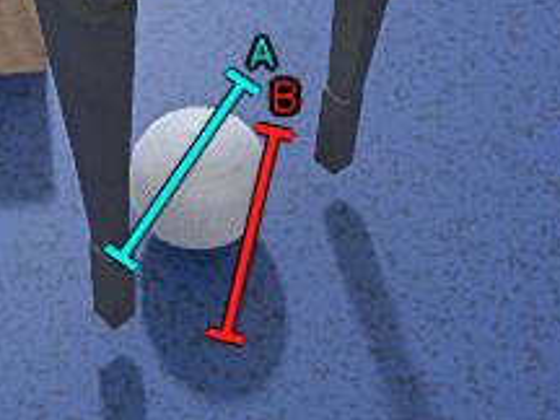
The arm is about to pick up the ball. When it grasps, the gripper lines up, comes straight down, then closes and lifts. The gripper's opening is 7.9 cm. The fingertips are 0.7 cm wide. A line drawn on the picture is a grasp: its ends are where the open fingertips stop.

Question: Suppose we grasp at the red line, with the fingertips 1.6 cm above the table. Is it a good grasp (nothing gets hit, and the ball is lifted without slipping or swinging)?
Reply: No.
